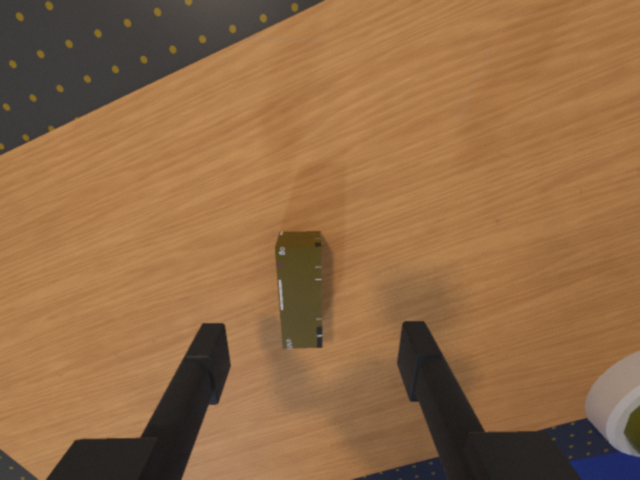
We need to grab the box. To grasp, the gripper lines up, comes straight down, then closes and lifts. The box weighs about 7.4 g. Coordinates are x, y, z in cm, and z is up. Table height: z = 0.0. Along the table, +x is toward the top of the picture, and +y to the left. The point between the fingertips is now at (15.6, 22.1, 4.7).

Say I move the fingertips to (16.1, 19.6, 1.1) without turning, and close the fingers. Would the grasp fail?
Yes.

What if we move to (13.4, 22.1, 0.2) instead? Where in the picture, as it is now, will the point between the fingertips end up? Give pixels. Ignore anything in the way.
(314, 320)

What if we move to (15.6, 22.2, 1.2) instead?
(312, 299)

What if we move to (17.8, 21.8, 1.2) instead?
(319, 264)
